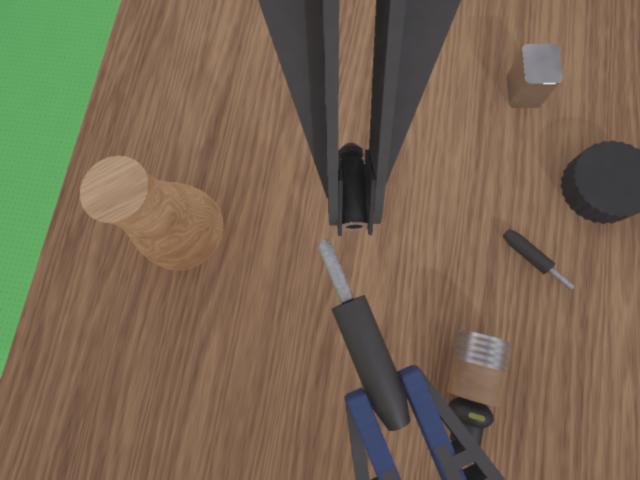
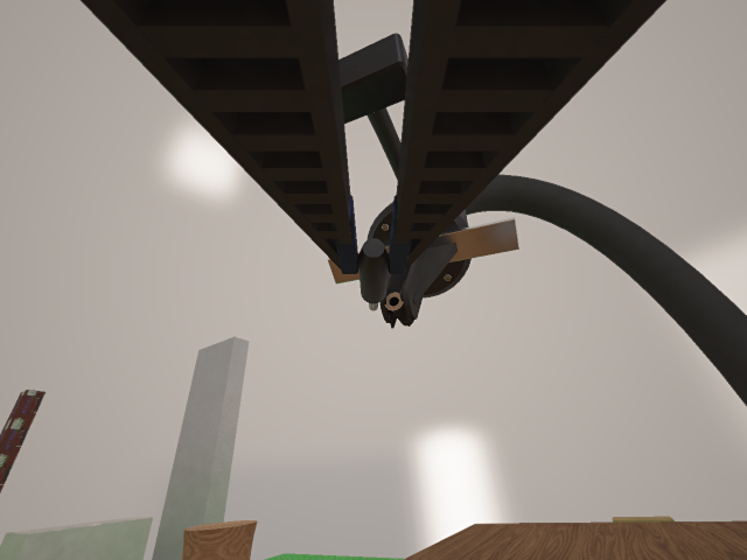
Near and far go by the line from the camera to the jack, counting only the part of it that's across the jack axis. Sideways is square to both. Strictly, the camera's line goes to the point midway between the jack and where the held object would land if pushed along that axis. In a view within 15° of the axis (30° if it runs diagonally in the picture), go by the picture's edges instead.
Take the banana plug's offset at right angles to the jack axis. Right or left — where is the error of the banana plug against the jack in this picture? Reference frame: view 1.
Left
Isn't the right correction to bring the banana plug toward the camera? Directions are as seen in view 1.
Yes
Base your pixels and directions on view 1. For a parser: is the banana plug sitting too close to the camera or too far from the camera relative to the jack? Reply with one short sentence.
It is too far from the camera.
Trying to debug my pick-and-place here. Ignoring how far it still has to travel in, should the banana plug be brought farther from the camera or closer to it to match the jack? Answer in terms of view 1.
Closer
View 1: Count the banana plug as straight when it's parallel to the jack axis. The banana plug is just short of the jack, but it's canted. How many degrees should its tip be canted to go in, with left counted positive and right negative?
-20°
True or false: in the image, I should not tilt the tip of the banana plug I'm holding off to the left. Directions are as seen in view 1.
True
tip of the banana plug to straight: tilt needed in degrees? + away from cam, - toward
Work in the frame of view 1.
+7°
